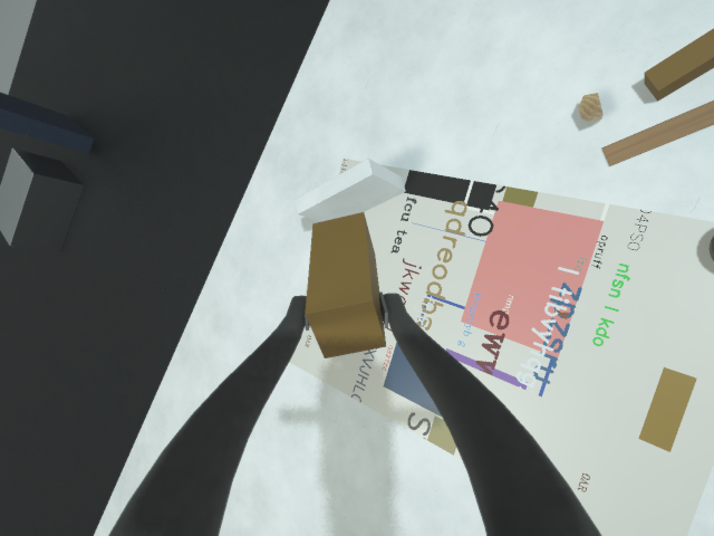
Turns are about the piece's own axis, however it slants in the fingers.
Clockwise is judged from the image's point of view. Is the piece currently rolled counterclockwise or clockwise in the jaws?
Counterclockwise
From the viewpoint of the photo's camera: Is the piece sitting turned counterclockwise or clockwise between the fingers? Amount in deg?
Counterclockwise, 13.4°
